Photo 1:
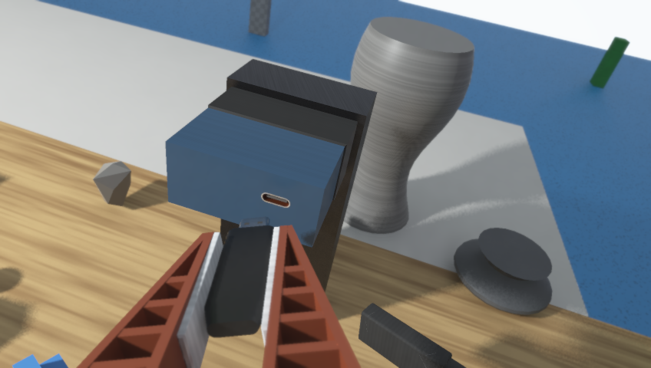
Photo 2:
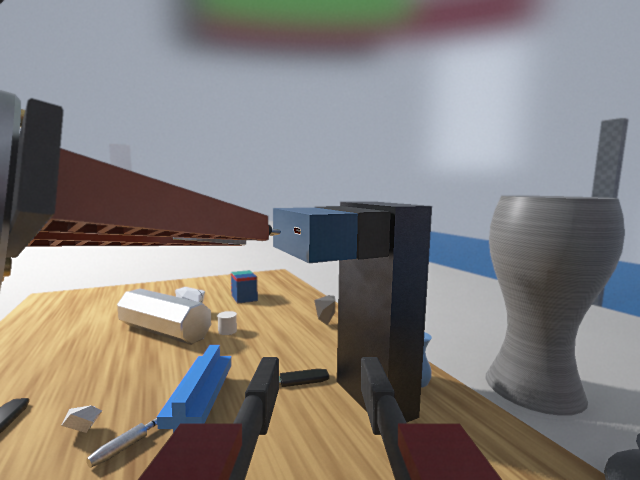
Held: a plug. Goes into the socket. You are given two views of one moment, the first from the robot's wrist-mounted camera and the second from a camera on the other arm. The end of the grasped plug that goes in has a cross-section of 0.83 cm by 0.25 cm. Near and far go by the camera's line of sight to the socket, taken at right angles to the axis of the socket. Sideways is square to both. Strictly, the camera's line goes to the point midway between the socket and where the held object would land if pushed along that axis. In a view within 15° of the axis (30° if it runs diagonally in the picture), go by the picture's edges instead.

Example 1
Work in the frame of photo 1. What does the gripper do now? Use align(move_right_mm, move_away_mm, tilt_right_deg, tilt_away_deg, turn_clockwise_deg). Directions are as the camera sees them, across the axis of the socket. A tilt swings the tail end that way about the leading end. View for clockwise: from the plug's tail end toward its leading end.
align(1.7, -1.4, -11, 15, 16)
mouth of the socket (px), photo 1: [275, 200]
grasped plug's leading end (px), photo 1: [255, 220]
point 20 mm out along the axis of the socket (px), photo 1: [249, 242]
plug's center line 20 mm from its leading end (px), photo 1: [246, 262]
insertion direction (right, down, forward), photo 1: [0.25, -0.52, 0.81]
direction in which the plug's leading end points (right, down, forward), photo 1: [-0.04, -0.43, 0.90]
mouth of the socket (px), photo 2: [297, 230]
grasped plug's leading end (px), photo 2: [275, 232]
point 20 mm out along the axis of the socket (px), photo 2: [259, 232]
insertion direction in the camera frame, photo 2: [0.89, -0.06, 0.46]
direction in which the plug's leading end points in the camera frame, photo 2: [0.72, 0.08, 0.69]
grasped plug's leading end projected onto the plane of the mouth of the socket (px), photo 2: [295, 231]
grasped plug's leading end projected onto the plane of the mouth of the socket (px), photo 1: [269, 200]
